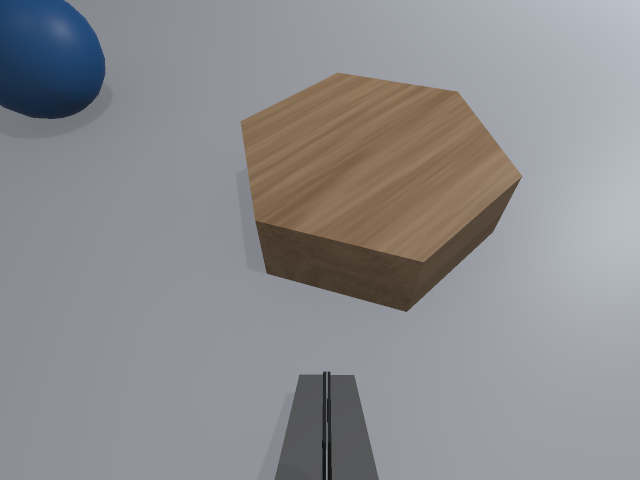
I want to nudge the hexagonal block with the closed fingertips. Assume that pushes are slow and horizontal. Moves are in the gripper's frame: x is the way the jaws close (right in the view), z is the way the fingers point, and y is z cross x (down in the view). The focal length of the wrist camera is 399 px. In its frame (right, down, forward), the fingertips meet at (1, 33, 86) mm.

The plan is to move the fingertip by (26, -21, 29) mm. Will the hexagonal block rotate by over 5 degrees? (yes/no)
yes

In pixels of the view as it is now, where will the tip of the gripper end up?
(424, 258)

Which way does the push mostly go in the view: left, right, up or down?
up

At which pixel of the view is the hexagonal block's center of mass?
(367, 177)
